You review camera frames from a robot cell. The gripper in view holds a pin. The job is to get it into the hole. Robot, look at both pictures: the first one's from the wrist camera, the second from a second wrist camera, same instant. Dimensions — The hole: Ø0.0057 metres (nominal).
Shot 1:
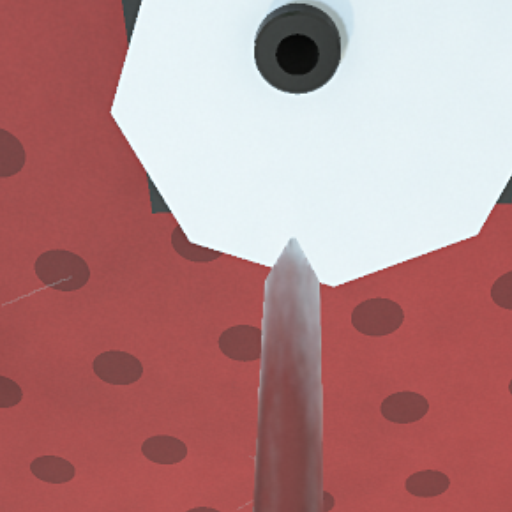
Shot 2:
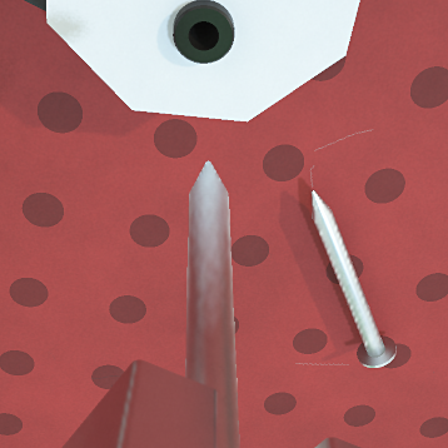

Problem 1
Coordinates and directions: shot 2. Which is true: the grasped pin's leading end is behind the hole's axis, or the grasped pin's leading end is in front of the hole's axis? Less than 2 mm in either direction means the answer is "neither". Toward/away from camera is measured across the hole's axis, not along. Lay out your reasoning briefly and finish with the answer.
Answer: Shot 2: tip at (208, 163), hole at (203, 36)
Shot 1: tip at (293, 240), hole at (297, 54)
Let g be the gap along the axis, d the offset away from shot 2's camera, and s the offset to the right in shot 2
s ≈ 0.6 mm
In shot 2 it looks 17.4 mm out along the axis: 0.42 g + 0.91 d = 17.4
In shot 1 it looks 18.1 mm out along the axis: 0.41 g - 0.77 d + 0.49 s = 18.1
Solving: g = 42.5 mm, d = -0.5 mm
=> neither
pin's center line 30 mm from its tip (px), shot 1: (289, 447)
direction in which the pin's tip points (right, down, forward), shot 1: [0.02, -0.66, 0.75]
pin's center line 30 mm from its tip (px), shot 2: (210, 313)
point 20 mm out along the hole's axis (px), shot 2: (204, 89)
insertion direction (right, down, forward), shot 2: [-0.01, -0.68, 0.74]
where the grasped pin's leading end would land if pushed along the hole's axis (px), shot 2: (206, 32)
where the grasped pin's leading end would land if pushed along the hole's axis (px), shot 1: (296, 61)
